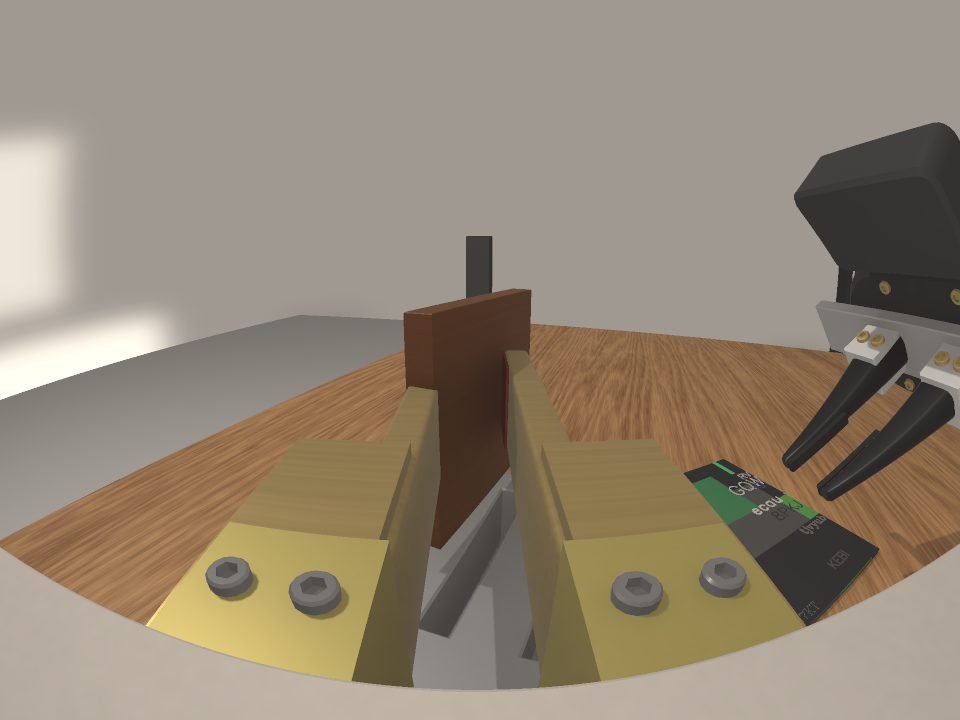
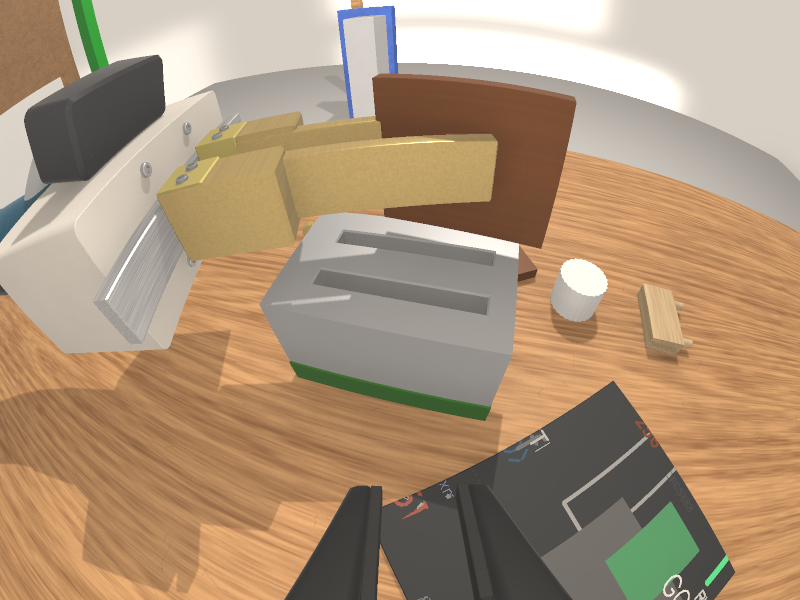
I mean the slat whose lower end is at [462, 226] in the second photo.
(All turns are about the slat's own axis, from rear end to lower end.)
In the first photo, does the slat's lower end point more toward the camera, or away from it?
away
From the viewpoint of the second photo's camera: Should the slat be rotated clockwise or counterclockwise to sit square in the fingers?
counterclockwise
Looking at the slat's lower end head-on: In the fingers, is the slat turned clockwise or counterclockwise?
counterclockwise
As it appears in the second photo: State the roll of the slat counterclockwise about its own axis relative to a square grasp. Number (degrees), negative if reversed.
-25
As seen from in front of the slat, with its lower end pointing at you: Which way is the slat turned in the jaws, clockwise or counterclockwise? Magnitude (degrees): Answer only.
counterclockwise, 25 degrees
